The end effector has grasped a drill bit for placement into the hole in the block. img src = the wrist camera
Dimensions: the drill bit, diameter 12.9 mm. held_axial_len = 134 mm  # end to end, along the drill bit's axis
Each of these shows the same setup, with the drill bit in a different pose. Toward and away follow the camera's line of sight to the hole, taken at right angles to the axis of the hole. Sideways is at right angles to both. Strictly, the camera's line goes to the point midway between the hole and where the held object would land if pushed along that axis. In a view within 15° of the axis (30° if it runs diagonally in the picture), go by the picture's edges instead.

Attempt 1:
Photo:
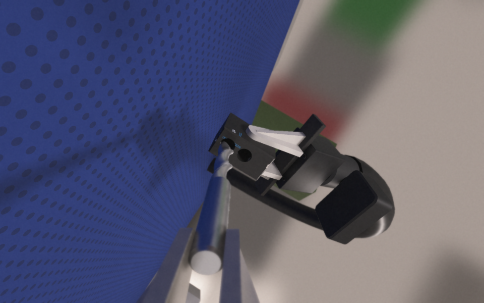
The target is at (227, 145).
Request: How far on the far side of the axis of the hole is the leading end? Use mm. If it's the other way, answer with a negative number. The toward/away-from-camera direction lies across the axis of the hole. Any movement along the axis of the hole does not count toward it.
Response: 2

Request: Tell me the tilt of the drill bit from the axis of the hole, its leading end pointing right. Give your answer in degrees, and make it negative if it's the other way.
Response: -3

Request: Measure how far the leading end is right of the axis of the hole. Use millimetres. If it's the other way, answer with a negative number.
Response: 0
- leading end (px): (226, 147)

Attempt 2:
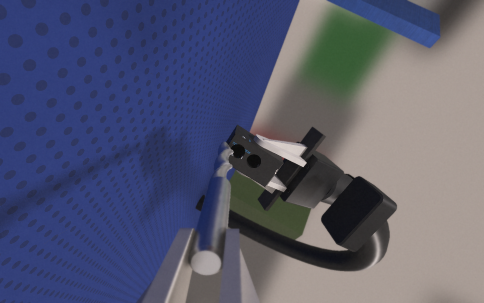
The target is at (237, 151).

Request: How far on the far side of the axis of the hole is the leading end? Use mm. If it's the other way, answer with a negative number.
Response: -3

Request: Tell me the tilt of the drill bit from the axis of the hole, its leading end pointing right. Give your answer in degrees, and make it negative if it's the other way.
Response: -3

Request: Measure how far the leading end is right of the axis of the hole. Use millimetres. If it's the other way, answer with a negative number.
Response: -10
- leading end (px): (226, 147)

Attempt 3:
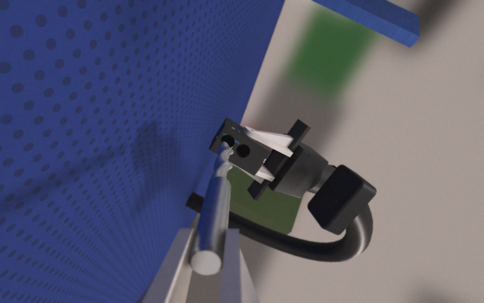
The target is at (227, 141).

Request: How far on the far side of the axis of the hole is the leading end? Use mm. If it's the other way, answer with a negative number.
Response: 0

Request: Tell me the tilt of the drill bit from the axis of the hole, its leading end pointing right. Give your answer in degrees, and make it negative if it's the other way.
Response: 0

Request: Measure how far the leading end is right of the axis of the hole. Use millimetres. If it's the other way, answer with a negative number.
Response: 0
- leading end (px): (226, 147)

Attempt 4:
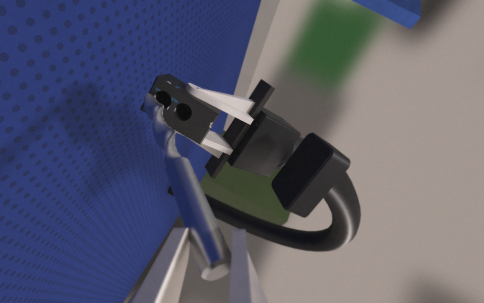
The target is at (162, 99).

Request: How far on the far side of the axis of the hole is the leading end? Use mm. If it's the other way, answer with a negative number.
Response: 6

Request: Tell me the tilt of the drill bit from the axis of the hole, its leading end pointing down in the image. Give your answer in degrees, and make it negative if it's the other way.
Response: -28

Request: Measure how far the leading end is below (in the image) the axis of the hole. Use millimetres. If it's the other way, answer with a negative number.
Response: -3
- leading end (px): (151, 99)

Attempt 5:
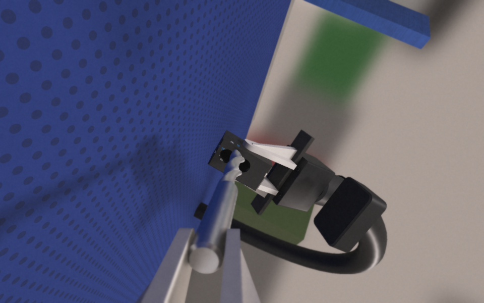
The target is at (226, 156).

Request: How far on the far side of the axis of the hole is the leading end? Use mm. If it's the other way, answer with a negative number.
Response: -5

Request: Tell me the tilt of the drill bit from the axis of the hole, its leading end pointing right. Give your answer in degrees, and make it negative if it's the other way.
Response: 3

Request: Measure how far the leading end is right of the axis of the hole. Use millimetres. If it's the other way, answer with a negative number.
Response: 10
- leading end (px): (238, 155)

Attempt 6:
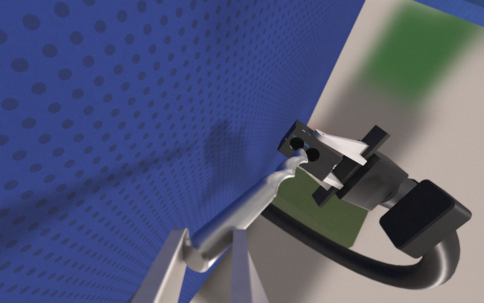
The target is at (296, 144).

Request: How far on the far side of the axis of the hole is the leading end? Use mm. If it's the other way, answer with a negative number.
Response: 0

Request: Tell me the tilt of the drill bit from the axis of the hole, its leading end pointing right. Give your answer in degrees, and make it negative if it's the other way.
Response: 15

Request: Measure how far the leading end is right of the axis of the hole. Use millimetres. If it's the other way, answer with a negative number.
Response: 6
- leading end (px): (303, 155)

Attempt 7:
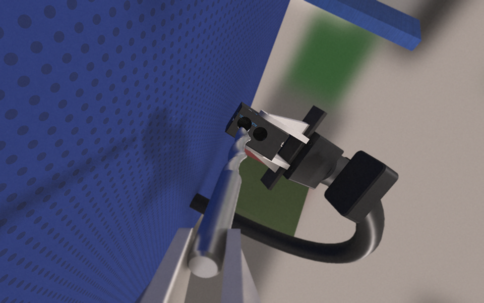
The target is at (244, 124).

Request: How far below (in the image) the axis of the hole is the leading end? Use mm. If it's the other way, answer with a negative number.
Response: 5

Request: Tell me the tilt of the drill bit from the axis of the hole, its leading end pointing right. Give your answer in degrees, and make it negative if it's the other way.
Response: 7

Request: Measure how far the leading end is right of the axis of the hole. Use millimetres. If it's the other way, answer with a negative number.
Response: 0
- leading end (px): (244, 133)

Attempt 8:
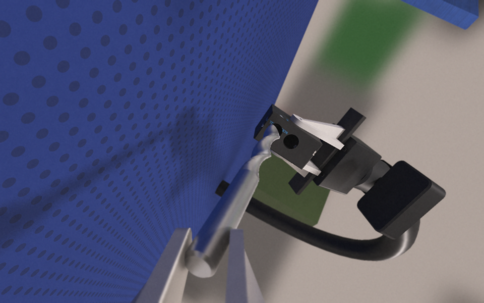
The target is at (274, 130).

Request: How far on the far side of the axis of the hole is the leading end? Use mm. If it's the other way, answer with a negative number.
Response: -2

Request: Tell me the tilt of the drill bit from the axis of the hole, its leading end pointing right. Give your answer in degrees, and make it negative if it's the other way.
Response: 13

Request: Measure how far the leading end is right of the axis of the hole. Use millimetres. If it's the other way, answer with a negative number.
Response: 0
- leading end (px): (274, 131)
